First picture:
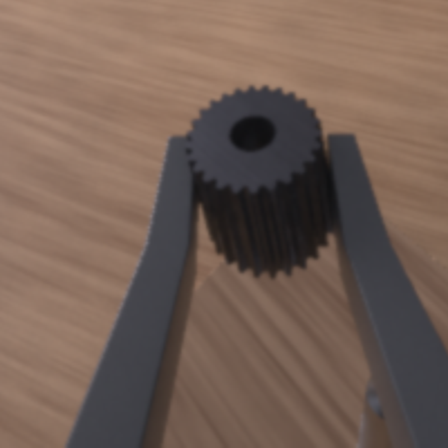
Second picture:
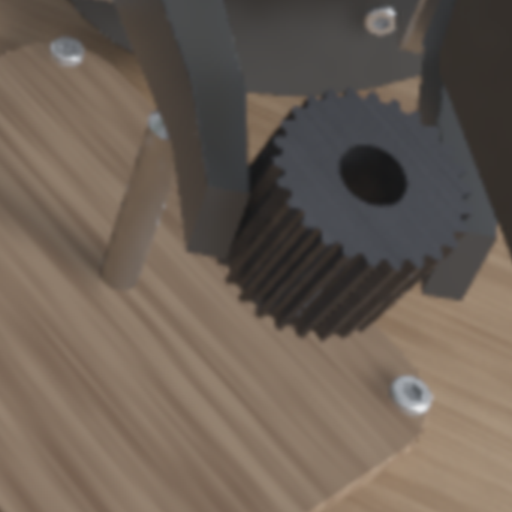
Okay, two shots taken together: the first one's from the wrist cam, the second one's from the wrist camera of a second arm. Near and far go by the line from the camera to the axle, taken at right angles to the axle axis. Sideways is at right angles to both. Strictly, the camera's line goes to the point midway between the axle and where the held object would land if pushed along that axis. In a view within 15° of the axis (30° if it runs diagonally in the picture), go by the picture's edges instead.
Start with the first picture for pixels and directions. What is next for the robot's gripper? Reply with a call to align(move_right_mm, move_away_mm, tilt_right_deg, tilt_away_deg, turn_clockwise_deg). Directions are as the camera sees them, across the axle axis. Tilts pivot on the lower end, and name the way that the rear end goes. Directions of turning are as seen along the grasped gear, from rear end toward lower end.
align(18.2, -19.5, 7, -10, 0)
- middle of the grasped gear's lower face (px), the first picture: x=269, y=215
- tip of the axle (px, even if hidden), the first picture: x=388, y=391
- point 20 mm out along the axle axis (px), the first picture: x=401, y=333
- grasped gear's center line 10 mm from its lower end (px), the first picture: x=260, y=172
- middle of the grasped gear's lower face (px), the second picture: x=303, y=253
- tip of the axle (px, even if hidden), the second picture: x=173, y=117
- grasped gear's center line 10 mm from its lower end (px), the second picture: x=339, y=213
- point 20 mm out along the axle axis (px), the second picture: x=212, y=3
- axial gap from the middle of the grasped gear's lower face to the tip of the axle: 4 mm
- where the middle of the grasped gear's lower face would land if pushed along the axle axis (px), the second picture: x=292, y=275
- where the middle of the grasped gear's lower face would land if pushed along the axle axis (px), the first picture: x=271, y=227
